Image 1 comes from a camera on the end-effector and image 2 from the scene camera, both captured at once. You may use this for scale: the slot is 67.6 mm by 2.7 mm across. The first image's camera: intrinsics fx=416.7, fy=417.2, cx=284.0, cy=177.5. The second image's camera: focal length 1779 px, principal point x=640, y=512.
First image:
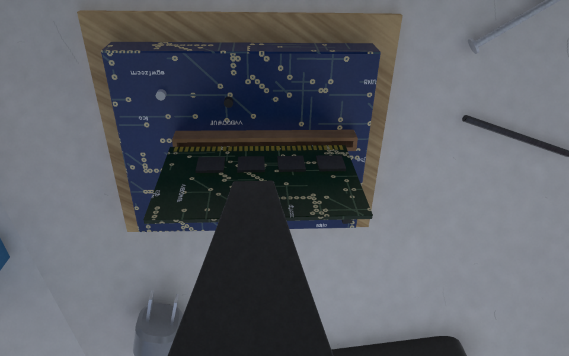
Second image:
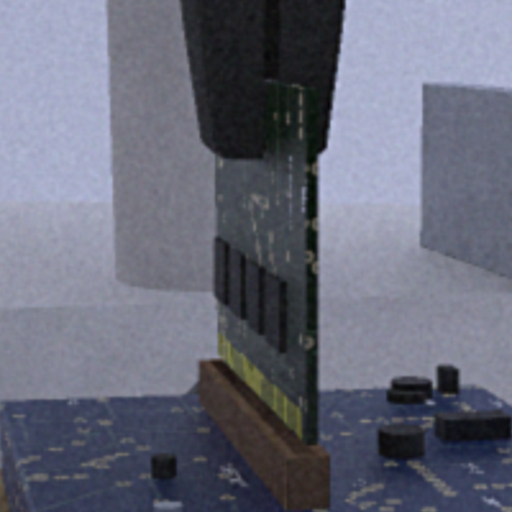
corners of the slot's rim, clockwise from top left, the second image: x=209, y=361, x=226, y=360, x=316, y=453, x=295, y=454
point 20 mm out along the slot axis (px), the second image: x=255, y=264

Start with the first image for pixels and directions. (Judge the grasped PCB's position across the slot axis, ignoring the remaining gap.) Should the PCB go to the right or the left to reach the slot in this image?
The right

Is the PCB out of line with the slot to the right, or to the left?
left
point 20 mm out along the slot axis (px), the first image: x=267, y=171
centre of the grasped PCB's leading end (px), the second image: x=262, y=395

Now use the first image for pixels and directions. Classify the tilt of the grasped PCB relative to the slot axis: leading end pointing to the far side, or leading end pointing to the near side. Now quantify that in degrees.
0 deg

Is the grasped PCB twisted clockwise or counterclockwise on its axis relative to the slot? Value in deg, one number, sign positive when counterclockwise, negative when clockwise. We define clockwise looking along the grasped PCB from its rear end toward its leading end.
0
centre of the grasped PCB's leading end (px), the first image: x=258, y=147
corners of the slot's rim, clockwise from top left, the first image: x=177, y=142, x=352, y=141, x=352, y=147, x=178, y=149
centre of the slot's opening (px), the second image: x=256, y=402
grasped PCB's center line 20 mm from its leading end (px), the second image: x=261, y=256
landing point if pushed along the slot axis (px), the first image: x=258, y=145
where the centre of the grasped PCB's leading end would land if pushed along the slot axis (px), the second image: x=262, y=405
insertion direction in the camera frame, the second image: [-0.04, 0.97, 0.26]
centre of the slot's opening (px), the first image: x=266, y=145
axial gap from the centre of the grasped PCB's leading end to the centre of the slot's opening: 1.5 mm
